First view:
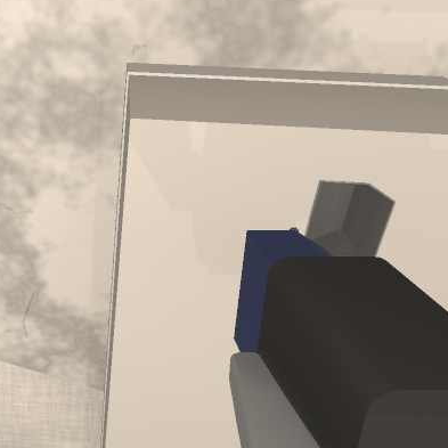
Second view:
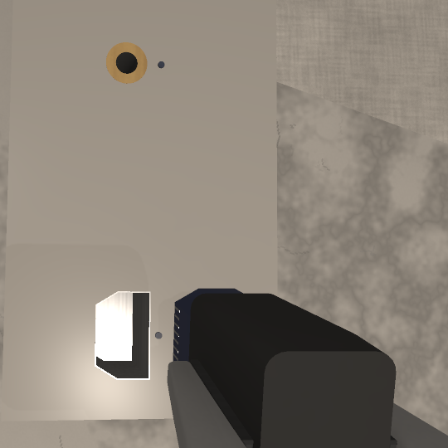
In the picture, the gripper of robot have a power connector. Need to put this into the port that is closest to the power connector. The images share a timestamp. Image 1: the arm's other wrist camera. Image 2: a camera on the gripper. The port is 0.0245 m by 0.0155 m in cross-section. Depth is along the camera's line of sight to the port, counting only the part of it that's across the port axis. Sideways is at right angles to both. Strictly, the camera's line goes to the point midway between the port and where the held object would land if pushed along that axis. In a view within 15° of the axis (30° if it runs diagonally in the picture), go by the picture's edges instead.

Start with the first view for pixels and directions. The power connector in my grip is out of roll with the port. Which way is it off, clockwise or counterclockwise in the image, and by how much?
Counterclockwise, by 2°.
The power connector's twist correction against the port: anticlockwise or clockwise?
The twist correction is clockwise.
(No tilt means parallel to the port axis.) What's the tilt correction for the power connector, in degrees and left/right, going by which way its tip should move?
8° right
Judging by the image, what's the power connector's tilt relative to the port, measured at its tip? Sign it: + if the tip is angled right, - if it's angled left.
-8°
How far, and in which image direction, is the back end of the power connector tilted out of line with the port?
8° to the right
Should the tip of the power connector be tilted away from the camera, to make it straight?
No
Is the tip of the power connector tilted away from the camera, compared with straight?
Yes
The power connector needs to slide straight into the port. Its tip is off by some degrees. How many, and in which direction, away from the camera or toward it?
4 degrees, away from the camera.
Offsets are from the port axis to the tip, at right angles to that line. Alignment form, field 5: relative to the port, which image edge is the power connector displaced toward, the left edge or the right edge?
Left edge
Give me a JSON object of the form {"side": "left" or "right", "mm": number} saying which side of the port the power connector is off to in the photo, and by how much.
{"side": "left", "mm": 16.0}
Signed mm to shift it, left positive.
-16.0 mm
